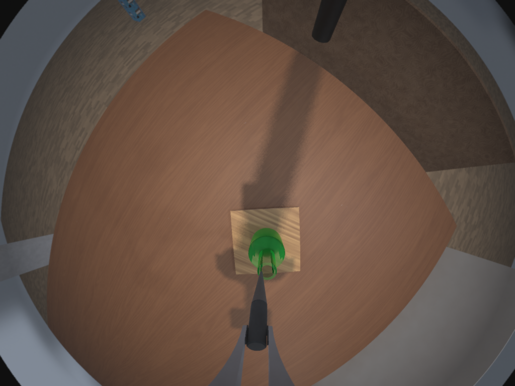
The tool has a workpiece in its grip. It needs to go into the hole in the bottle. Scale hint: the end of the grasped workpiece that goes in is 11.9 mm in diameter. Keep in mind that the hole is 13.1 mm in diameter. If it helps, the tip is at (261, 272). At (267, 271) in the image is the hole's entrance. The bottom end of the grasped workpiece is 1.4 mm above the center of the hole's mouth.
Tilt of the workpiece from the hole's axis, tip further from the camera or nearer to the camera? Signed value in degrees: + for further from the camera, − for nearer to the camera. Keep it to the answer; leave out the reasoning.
-12
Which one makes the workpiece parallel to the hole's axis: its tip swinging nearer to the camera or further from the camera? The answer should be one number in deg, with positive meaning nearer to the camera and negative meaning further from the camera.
-12
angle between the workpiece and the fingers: 12°
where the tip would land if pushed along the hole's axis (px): (261, 271)
